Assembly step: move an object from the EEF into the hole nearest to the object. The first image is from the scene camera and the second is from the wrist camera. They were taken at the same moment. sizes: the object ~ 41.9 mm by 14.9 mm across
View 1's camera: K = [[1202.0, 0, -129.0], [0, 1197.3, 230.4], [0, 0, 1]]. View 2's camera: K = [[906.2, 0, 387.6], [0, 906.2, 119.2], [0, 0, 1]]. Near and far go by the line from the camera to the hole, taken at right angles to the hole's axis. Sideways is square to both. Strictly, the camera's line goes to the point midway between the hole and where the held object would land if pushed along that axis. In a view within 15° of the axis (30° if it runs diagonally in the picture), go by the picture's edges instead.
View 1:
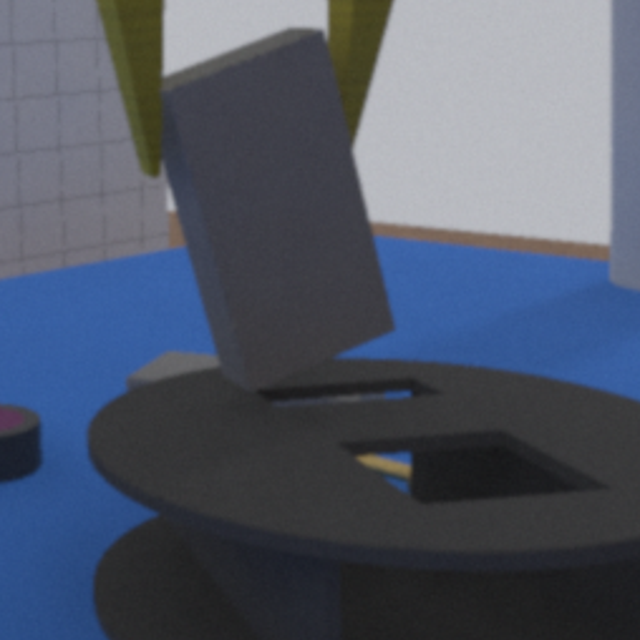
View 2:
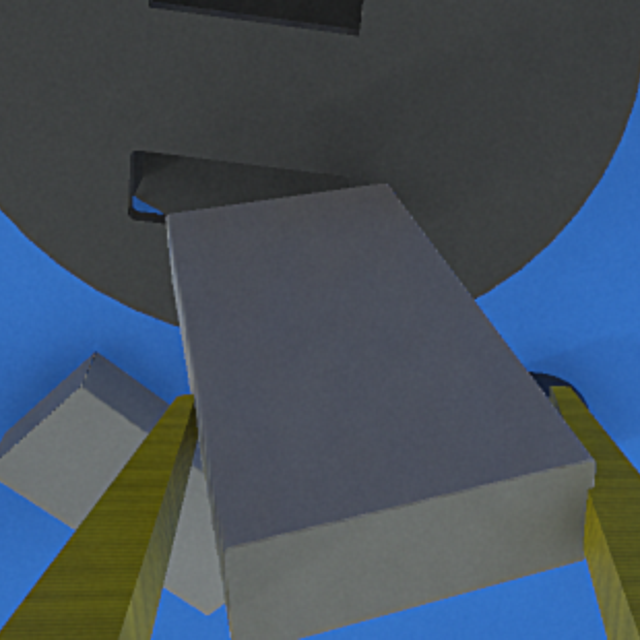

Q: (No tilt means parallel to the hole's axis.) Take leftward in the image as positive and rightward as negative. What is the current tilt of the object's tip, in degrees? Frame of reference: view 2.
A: 14.8°
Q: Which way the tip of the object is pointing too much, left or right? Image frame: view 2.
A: It points too much to the left.
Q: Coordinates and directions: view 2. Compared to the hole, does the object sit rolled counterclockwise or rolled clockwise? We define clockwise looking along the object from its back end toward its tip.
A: counterclockwise
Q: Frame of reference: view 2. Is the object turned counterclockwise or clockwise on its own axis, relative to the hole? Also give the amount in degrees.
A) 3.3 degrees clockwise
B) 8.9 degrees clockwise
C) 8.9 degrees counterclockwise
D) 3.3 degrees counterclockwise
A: C
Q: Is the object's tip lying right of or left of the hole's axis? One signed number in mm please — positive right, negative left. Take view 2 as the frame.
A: 9.9
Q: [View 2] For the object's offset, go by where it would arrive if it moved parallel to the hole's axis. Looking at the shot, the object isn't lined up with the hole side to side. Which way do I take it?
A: Left
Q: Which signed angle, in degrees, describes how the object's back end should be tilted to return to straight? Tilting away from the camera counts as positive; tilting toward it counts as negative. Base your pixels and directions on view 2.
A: +8.0°
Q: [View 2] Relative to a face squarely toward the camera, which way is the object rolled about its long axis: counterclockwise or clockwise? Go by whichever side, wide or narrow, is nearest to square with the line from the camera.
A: clockwise
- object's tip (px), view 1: [308, 352]
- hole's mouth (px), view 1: [346, 391]
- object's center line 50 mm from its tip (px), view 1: [260, 172]
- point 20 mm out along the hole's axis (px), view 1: [346, 315]
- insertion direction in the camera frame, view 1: [0.06, 0.99, 0.14]
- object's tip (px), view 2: [282, 233]
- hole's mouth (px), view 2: [238, 198]
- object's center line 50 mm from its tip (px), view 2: [351, 392]
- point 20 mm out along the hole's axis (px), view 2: [222, 253]
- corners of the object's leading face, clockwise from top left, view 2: [164, 213], [388, 182], [390, 251], [173, 286]
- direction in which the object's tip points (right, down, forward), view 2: [-0.29, -0.33, 0.90]
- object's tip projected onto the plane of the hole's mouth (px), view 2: [288, 204]
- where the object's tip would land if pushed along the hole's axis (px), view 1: [308, 394]
